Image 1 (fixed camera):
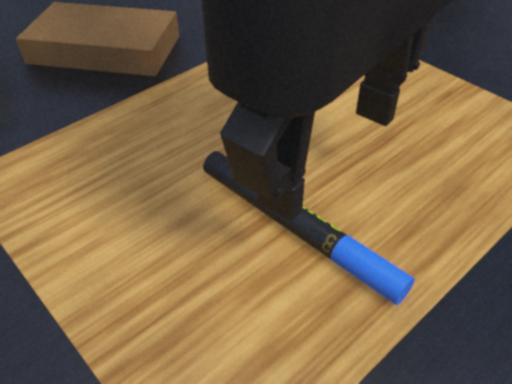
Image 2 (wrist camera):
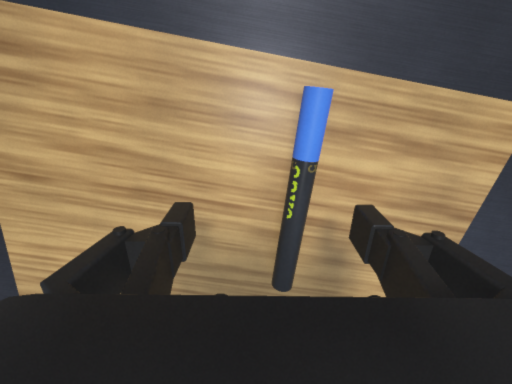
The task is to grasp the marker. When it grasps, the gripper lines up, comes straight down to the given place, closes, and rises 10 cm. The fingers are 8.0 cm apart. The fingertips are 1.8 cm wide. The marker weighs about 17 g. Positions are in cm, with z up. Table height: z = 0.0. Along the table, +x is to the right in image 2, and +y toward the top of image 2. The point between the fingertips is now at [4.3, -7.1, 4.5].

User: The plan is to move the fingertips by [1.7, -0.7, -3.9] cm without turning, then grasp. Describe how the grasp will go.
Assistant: It's held firmly, and lifts cleanly.
